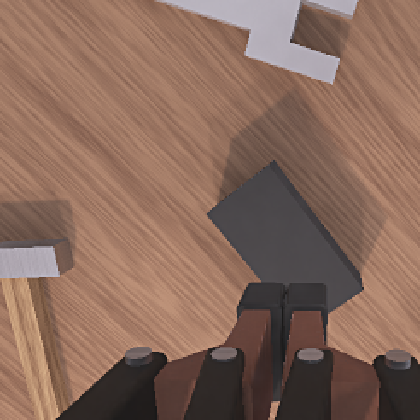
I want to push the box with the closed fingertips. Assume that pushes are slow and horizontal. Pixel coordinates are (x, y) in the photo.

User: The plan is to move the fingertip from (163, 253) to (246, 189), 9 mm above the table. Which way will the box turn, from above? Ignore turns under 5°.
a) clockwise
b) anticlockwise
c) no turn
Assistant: a
